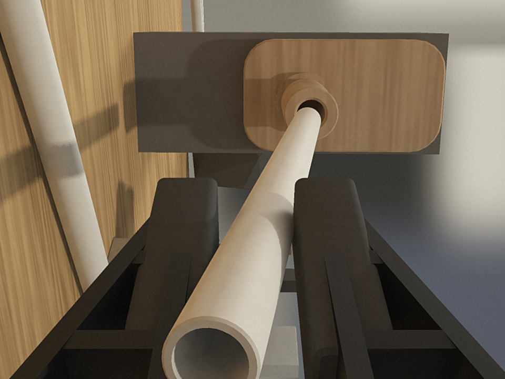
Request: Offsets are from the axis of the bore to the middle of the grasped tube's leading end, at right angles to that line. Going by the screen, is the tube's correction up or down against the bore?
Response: The correction is up on the screen.
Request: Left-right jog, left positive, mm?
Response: -1.7 mm
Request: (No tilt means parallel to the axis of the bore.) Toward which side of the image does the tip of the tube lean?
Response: Right
